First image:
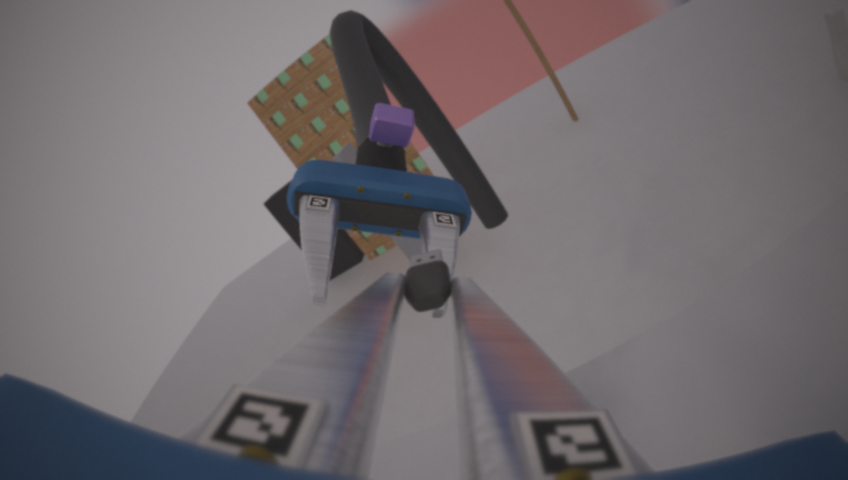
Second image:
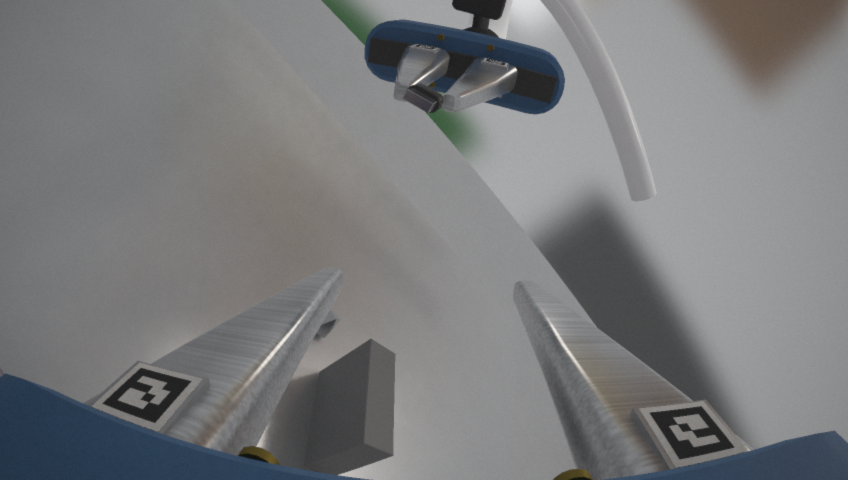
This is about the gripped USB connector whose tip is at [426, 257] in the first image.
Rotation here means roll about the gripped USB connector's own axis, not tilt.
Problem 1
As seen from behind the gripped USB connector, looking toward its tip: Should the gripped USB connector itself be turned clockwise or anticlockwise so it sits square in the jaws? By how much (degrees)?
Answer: 18° clockwise
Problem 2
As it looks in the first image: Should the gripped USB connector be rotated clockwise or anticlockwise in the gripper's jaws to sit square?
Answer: Clockwise
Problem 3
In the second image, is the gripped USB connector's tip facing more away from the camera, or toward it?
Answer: Toward
